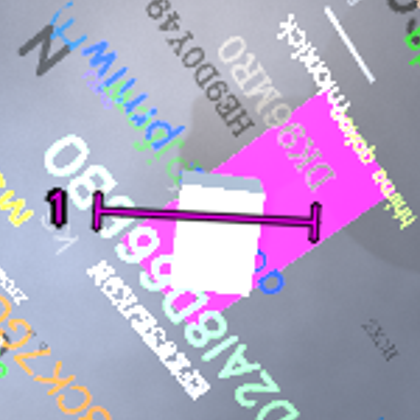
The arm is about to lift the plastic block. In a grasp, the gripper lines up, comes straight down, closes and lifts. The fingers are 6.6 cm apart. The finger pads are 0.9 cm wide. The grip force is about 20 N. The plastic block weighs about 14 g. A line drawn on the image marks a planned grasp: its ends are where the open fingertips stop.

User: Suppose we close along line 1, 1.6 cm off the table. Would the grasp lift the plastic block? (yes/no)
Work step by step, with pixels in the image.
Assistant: Open fingertips: (97, 210) and (314, 222)
Way in: clear.
The fingers overlap it by 0.4 cm from their tips.
Width at the pads: 2.4 cm
Once gripped, the pads press on it head-on.
Weight: about 14 g
Center of mass: (215, 232), 0.6 cm horizontally from the middle of where it's gripped
The pads can hold that.
Answer: yes
